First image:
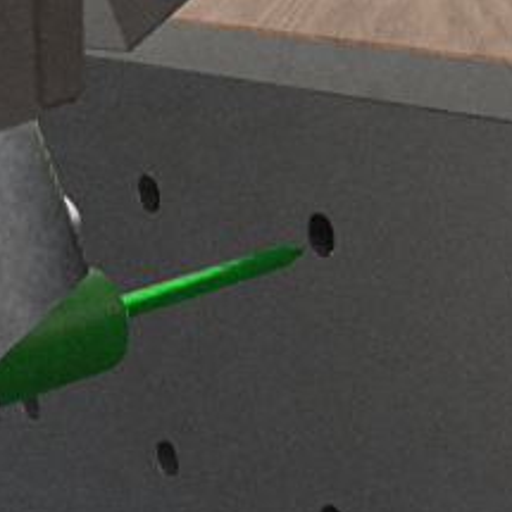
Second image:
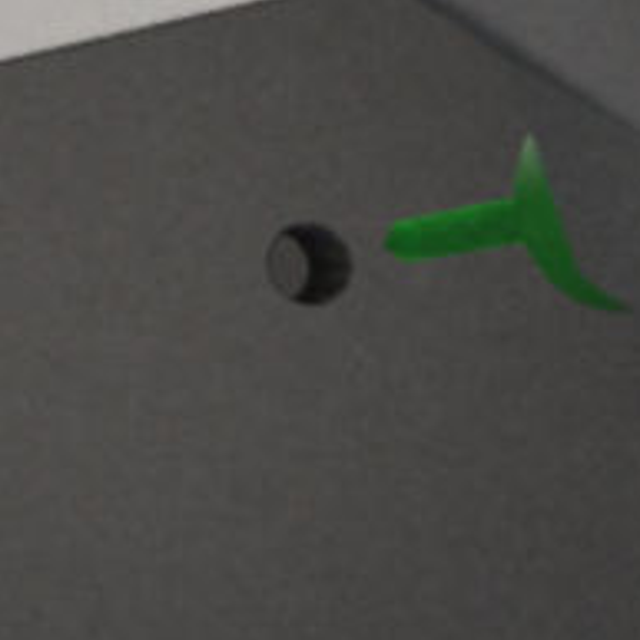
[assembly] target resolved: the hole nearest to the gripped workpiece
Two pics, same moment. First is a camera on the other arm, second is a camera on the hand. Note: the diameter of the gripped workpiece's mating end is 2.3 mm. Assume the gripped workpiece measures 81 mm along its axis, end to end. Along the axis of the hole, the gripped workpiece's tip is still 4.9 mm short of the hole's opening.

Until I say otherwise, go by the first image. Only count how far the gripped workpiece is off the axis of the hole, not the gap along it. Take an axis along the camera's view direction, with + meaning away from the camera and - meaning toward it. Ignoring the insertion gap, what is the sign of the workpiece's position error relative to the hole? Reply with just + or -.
-
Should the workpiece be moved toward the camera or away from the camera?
away from the camera
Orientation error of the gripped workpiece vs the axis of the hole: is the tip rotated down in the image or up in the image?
Up
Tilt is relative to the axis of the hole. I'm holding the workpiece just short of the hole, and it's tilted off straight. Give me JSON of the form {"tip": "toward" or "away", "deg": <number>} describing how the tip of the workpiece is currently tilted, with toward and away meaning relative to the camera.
{"tip": "away", "deg": 11.4}
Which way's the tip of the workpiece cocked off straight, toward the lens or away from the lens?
Away
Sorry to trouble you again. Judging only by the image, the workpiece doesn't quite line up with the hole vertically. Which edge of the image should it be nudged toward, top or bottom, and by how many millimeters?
Top, 1.0 mm
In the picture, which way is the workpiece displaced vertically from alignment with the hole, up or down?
Down
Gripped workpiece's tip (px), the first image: (304, 248)
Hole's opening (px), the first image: (320, 235)
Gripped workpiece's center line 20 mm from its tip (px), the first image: (165, 294)
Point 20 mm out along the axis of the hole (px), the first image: (157, 271)
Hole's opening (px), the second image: (310, 264)
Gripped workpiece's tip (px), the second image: (385, 245)
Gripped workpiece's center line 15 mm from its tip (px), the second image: (488, 226)
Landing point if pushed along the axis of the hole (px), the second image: (372, 246)
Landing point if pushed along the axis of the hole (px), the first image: (342, 240)
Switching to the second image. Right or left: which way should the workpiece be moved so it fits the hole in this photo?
left
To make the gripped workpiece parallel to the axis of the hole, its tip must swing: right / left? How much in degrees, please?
11.5° right
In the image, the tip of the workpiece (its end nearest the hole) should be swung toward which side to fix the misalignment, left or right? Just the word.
right
